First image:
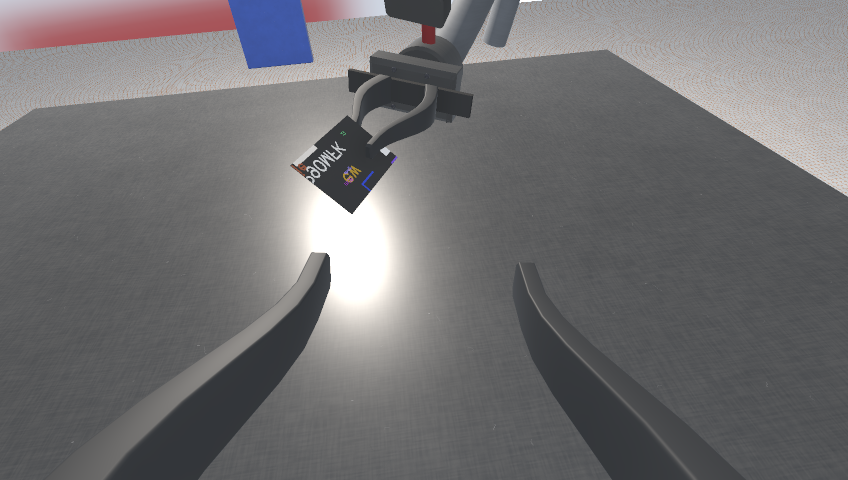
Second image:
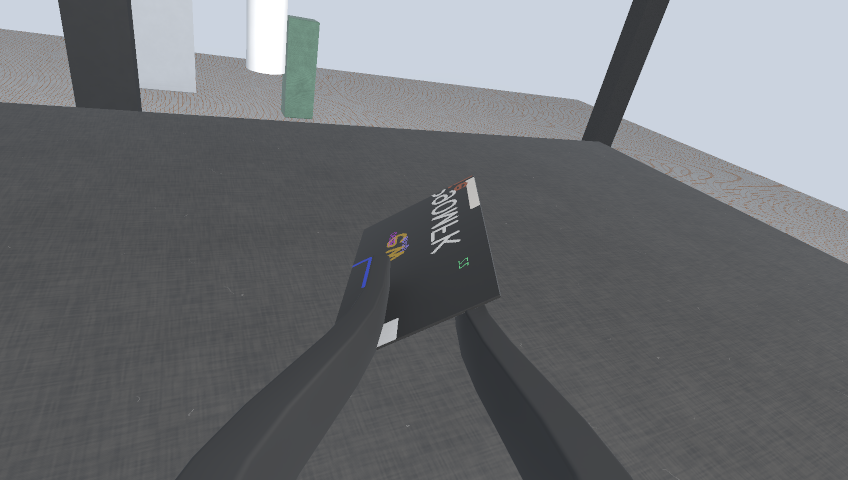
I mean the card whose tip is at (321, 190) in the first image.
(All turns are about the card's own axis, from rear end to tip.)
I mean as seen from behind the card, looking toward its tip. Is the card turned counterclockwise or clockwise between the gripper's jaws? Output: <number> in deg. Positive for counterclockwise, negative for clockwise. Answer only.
+31
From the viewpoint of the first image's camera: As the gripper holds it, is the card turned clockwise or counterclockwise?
clockwise
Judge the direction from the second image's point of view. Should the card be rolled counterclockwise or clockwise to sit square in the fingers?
clockwise
